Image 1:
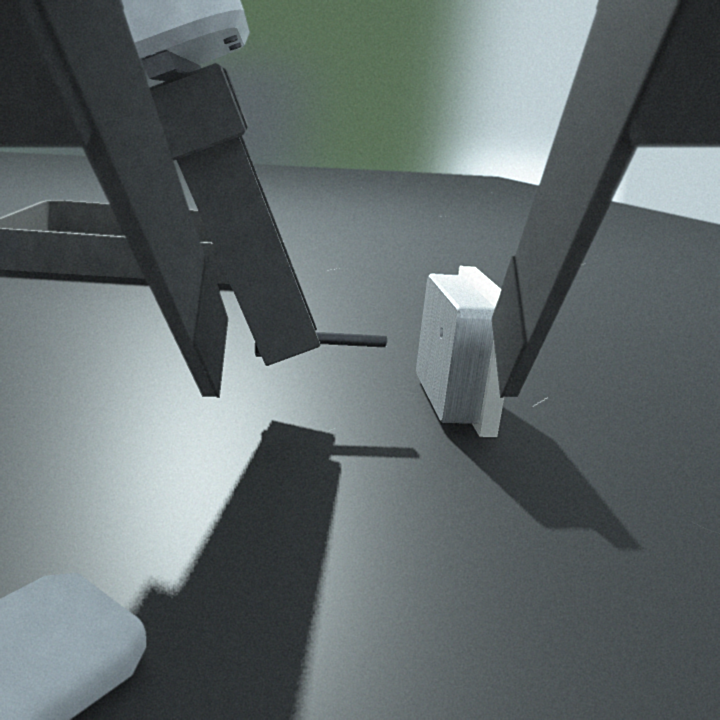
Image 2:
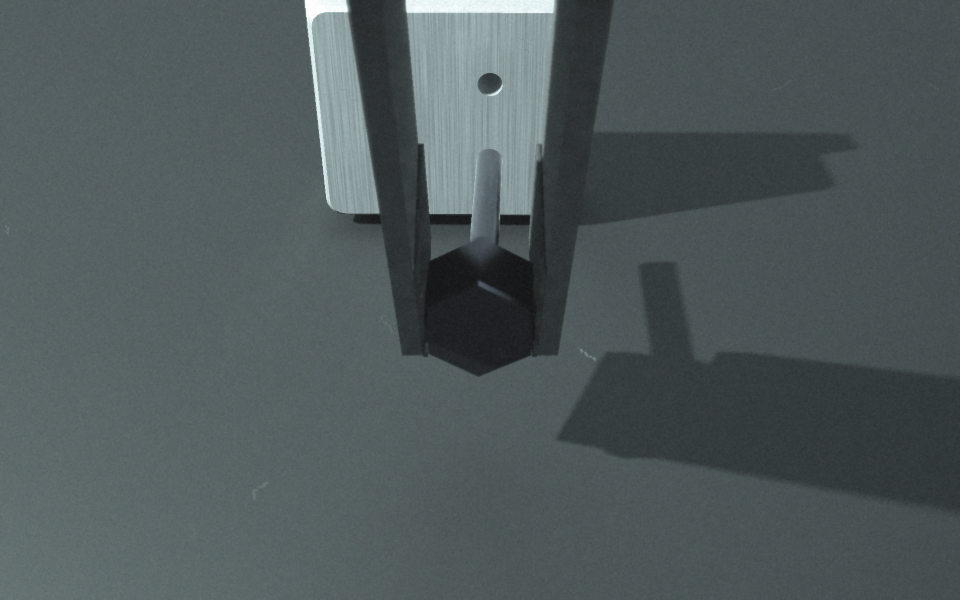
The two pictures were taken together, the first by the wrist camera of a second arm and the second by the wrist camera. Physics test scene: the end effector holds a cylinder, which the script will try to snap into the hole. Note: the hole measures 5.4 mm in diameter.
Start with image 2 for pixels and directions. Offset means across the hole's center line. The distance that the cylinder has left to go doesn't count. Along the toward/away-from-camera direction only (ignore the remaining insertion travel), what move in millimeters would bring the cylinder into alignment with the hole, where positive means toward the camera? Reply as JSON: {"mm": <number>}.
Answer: {"mm": 5}
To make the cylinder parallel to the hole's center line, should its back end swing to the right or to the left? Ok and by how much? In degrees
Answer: right, 2°
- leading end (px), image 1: [386, 341]
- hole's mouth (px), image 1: [441, 332]
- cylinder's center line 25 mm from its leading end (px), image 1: [327, 338]
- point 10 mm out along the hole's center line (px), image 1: [418, 331]
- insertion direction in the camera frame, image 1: [0.99, 0.04, 0.14]
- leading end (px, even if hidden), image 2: [489, 158]
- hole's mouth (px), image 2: [490, 84]
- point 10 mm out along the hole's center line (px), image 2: [489, 105]
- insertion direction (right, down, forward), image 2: [0.01, -0.61, 0.79]
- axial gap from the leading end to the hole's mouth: 23 mm
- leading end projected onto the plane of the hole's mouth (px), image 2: [490, 105]
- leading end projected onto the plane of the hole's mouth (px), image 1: [439, 344]
